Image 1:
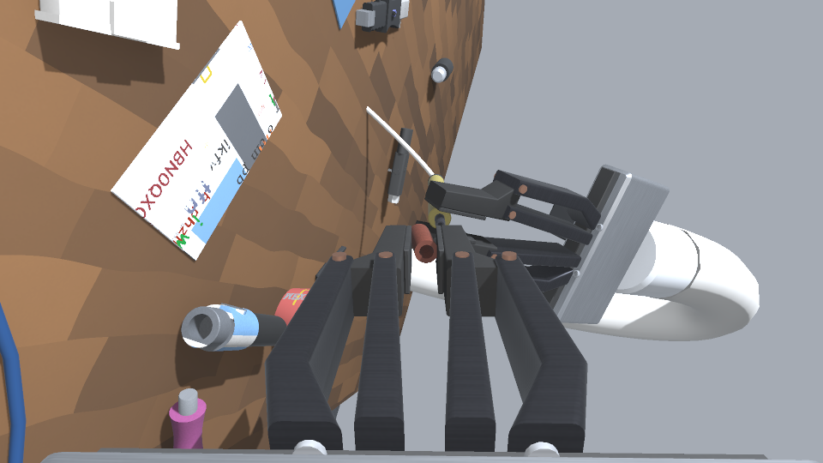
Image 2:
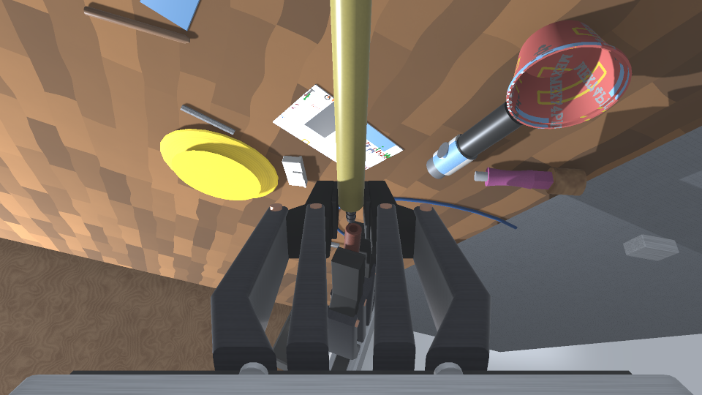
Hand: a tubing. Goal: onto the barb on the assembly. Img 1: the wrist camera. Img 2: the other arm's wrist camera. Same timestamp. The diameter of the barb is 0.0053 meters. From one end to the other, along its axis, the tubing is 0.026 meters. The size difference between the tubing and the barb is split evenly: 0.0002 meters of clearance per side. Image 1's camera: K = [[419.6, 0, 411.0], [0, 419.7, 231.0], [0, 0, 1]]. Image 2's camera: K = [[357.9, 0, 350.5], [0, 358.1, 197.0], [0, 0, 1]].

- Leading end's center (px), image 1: [418, 233]
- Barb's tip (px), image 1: [440, 225]
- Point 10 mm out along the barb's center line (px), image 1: [440, 230]
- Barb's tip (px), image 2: [351, 219]
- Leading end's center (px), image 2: [353, 228]
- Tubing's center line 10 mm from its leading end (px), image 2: [352, 240]
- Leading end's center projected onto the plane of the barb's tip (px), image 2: [353, 204]
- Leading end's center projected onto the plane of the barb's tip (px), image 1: [419, 221]

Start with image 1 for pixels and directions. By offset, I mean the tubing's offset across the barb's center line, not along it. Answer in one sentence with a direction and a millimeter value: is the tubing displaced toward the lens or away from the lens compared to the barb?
It is displaced 2 mm toward the lens.

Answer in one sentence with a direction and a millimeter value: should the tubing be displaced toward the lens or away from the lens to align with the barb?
It should be displaced 2 mm away from the lens.

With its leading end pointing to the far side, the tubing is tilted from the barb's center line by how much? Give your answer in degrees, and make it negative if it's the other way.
1

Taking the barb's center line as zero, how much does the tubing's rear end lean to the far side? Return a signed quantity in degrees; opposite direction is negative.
-1

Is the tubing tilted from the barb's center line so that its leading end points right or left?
Left

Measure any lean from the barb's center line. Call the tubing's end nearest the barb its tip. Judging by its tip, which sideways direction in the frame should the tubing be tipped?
Right

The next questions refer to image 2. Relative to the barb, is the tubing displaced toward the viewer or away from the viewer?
Away from the viewer
